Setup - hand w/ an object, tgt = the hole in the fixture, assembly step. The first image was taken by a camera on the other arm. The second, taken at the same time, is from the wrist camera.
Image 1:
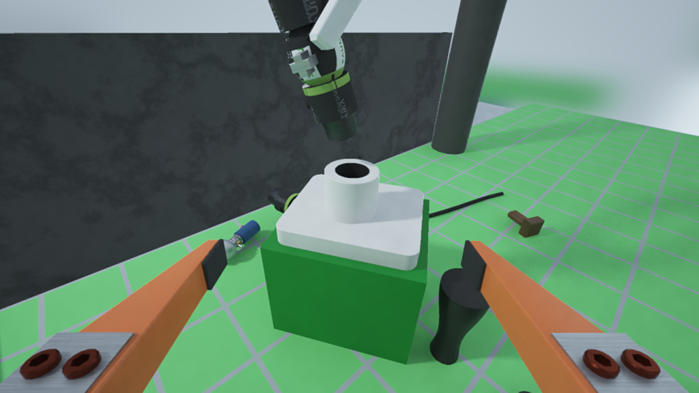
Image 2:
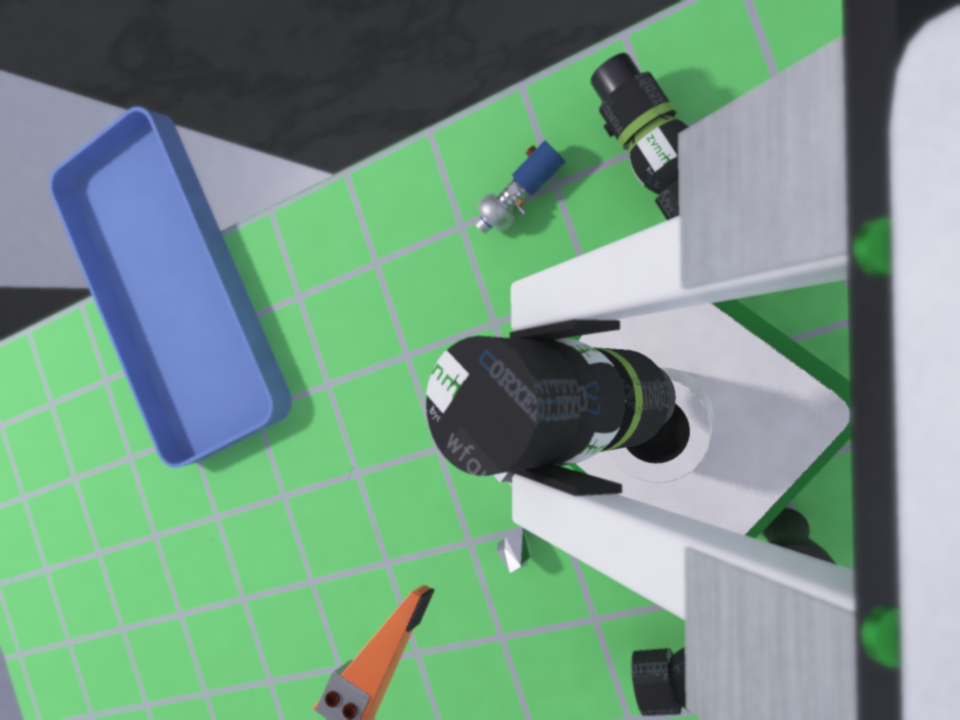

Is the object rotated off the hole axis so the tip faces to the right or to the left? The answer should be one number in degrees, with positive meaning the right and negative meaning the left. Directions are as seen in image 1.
19
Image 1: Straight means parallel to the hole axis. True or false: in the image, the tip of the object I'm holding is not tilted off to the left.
True
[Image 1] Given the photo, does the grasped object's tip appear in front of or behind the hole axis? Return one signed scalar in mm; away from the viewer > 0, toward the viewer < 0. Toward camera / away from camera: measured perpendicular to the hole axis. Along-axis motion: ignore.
12.1
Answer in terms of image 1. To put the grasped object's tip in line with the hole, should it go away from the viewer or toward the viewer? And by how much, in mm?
toward, 12.1 mm
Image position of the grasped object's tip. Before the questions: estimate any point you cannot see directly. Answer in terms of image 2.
(643, 396)
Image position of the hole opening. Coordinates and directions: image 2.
(654, 429)
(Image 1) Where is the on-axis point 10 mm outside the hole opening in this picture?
(352, 156)
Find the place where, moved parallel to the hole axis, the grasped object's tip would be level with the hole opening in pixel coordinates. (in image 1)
(342, 161)
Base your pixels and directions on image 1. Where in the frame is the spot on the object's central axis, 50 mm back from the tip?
(316, 54)
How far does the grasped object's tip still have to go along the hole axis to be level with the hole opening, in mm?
19.8 mm
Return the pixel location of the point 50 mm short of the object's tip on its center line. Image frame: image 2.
(558, 401)
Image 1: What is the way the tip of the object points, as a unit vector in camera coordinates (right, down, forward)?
[0.29, 0.80, 0.53]
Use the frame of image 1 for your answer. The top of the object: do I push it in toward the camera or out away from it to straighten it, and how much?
Out away from the camera, 2 degrees
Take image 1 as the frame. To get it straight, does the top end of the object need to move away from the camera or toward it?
Away
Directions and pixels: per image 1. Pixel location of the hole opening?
(352, 170)
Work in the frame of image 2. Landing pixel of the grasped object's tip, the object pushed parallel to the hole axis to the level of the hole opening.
(650, 389)
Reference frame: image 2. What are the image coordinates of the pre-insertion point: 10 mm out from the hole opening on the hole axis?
(651, 435)
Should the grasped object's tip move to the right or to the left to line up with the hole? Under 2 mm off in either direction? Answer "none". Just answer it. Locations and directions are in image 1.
right
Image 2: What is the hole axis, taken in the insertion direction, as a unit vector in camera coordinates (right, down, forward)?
[0.34, -0.08, 0.94]
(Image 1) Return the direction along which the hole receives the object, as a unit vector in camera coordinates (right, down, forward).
[-0.03, 0.85, 0.52]
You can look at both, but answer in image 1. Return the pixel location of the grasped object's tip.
(343, 134)
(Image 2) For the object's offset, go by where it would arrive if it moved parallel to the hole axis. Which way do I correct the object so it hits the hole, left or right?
right
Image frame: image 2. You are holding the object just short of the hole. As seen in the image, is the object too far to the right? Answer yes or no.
No
